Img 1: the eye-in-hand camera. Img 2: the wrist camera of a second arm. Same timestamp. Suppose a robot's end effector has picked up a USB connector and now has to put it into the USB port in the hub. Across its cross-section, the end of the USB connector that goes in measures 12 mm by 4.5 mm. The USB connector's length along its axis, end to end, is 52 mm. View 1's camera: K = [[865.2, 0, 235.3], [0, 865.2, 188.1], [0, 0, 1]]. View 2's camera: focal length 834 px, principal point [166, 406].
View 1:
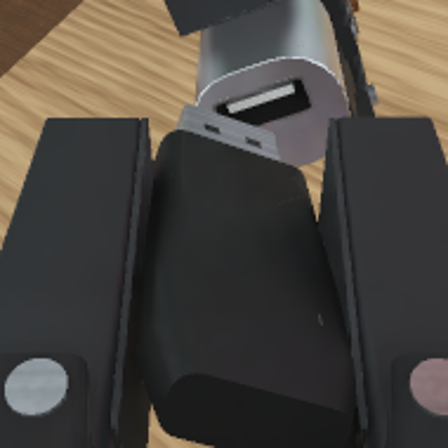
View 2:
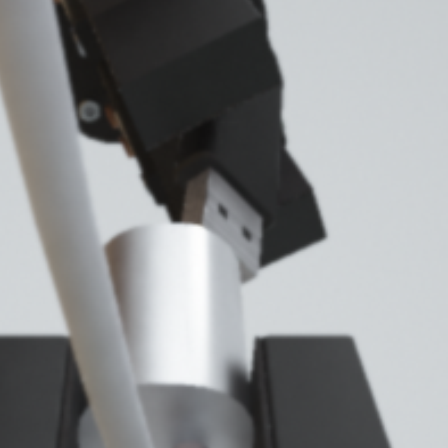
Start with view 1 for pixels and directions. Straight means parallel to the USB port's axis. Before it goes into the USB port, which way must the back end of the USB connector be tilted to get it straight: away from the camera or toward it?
The back end must be tilted 8° away from the camera.
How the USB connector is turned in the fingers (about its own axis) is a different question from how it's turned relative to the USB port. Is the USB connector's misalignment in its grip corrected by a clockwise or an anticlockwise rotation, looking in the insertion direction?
Anticlockwise
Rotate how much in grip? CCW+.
+21°
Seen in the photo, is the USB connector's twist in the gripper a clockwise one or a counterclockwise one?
It's a clockwise twist.
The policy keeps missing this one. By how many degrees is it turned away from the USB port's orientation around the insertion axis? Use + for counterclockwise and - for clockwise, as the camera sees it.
-43°
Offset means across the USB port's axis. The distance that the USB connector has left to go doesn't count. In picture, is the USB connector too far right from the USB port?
No
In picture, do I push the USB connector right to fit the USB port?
Yes
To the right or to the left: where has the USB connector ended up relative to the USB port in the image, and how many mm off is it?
To the left, 5.2 mm
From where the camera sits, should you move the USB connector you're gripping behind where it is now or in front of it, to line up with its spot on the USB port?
Behind
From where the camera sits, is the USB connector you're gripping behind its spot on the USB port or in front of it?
In front
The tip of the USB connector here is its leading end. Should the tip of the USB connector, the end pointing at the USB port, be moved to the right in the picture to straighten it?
Yes
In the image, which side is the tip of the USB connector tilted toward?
Left
